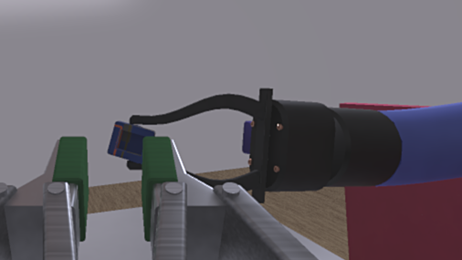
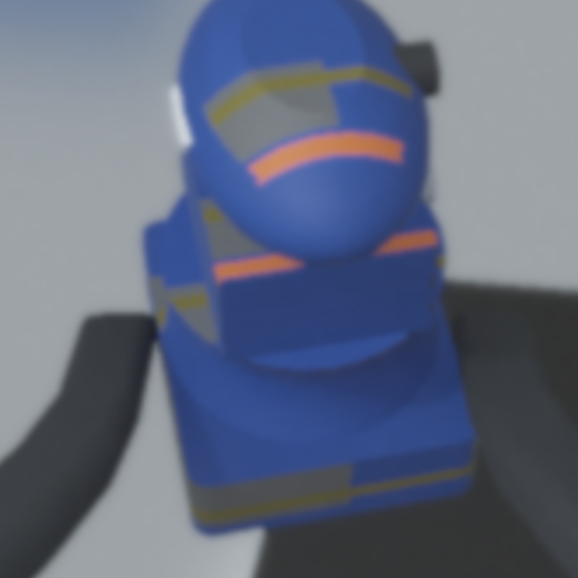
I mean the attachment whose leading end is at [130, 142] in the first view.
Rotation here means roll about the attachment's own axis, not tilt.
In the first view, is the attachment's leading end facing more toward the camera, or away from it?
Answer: toward

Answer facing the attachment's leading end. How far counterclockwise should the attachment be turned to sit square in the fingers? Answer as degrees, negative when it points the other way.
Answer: 12

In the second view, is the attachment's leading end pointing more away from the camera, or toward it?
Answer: away
